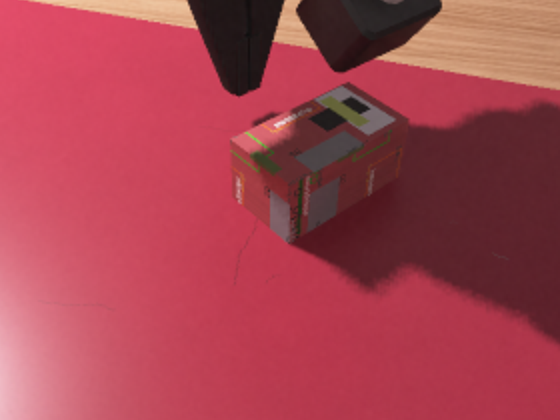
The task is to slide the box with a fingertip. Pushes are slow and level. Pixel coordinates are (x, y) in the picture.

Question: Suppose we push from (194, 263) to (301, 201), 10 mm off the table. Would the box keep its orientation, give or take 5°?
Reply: No.
